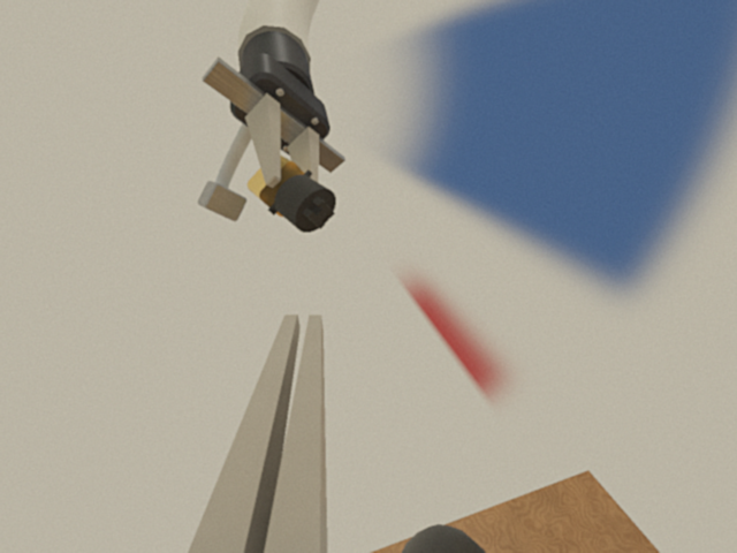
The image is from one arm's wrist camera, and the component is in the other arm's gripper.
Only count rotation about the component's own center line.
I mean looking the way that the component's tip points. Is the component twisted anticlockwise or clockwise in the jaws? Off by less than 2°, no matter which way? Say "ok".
Anticlockwise
